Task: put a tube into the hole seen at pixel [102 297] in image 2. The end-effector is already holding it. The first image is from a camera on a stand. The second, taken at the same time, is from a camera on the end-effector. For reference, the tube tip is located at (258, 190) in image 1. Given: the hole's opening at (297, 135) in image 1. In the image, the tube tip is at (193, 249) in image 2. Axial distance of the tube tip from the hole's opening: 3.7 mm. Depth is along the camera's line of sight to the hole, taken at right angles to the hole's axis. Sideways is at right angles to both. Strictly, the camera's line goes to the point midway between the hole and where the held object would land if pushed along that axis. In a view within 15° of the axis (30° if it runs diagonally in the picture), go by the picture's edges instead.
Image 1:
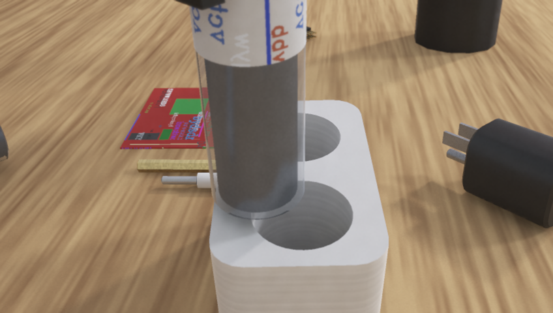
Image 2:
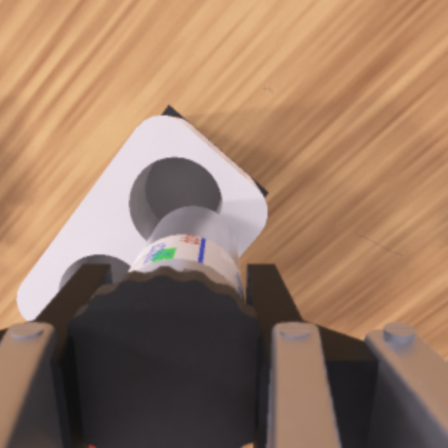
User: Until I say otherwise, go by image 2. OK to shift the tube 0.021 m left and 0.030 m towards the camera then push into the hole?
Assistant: Not yet. That move goes the wrong way. Shift the tube 0.021 m left and 0.030 m away from the camera. Then slide it straight in.
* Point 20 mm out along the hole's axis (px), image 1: (297, 87)
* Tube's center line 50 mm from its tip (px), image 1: (250, 39)
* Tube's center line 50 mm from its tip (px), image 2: (184, 292)
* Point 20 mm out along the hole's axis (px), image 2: (90, 316)
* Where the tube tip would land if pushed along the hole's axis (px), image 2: (194, 247)
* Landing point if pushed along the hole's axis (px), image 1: (258, 199)
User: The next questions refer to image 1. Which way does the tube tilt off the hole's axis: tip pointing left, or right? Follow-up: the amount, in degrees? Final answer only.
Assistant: 0°
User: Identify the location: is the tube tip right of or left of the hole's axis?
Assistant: Left
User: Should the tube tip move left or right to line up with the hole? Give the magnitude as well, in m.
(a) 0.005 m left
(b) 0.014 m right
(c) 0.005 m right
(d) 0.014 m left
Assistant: b
